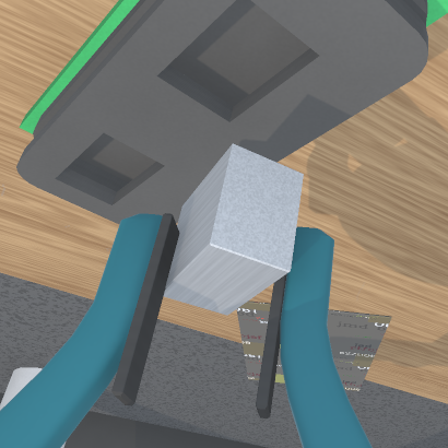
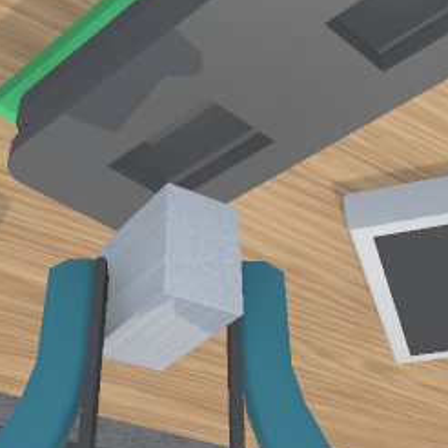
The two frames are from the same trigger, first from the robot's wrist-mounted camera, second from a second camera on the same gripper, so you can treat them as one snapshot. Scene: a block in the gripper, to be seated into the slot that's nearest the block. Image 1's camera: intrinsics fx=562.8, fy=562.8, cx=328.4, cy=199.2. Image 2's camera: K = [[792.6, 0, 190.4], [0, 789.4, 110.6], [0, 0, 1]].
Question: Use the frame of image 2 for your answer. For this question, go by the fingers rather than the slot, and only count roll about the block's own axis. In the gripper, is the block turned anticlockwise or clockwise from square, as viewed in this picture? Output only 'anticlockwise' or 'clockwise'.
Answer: clockwise
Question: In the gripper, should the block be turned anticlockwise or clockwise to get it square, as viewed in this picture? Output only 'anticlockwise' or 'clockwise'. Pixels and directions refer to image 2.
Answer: anticlockwise
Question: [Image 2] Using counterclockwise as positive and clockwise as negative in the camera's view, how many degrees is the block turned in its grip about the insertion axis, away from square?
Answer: -31°
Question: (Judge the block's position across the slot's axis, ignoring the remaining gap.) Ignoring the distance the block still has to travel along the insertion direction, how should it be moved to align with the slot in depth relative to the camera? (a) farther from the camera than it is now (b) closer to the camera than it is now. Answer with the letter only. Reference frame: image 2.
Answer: a
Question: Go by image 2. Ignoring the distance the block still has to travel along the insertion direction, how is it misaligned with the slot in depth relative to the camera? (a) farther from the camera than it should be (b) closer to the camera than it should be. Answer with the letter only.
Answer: b
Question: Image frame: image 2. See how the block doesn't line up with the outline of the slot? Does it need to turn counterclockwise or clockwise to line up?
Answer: clockwise
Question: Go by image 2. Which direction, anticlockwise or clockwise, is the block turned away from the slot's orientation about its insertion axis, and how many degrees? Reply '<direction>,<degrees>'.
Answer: anticlockwise,12
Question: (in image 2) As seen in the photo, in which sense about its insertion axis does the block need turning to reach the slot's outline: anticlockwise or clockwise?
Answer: clockwise
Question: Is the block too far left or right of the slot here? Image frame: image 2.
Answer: left
